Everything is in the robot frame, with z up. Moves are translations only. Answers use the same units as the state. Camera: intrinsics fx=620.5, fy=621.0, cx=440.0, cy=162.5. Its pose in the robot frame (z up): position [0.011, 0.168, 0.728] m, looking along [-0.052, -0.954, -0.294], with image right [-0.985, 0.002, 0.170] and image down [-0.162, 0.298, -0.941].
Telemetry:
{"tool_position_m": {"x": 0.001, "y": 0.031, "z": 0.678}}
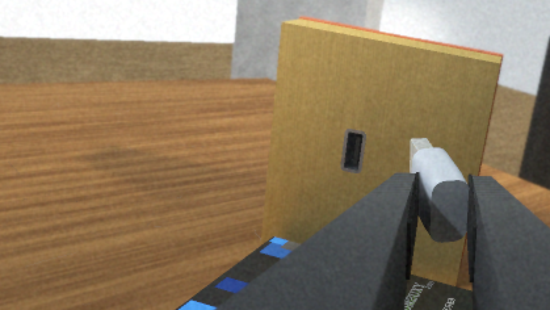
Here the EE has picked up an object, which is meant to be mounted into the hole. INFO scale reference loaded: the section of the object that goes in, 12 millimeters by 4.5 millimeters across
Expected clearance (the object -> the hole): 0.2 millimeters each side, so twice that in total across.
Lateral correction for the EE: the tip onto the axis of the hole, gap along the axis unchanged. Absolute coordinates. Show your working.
Now at {"x": 0.001, "y": 0.031, "z": 0.678}
Move by {"x": 0.025, "y": -0.003, "z": -0.012}
x: 0.001 + 0.025 = 0.026
y: 0.031 - 0.003 = 0.028
z: 0.678 - 0.012 = 0.666
Answer: {"x": 0.026, "y": 0.028, "z": 0.666}

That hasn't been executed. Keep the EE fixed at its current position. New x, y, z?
{"x": 0.001, "y": 0.031, "z": 0.678}
